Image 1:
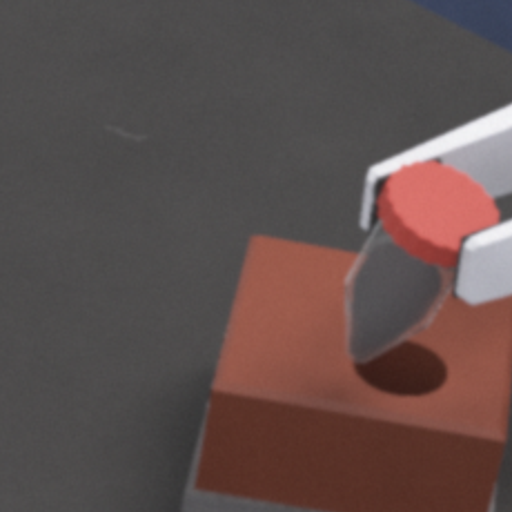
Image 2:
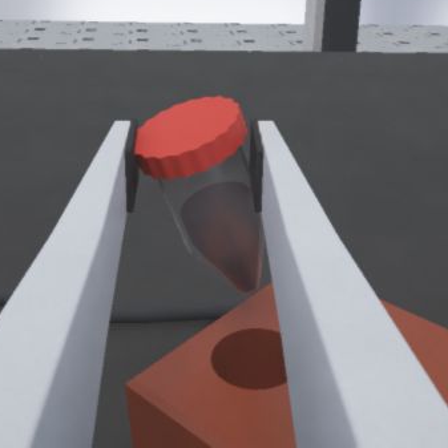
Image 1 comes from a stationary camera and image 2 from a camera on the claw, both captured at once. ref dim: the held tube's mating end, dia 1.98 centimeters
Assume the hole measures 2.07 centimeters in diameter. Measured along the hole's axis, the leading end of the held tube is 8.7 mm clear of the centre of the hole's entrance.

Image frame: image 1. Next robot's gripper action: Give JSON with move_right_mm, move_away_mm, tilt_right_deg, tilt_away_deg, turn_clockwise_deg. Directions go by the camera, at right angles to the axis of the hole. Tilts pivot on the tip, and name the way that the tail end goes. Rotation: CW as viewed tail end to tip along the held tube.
{"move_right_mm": 9.6, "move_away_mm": 10.6, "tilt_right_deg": -14, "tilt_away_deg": 8, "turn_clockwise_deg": 0}
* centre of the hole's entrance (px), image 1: x=400, y=367
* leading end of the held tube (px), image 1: x=357, y=354
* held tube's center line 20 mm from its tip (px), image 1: x=393, y=291
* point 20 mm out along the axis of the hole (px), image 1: x=416, y=291
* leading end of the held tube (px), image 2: x=249, y=288
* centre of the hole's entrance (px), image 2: x=256, y=357
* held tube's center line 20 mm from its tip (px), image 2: x=223, y=222
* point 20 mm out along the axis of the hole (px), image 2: x=253, y=283
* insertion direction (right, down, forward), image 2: [0.06, 0.92, 0.38]
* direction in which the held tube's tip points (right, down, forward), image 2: [0.33, 0.84, 0.42]
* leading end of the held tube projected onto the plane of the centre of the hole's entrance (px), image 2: x=250, y=318
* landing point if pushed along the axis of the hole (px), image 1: x=350, y=387
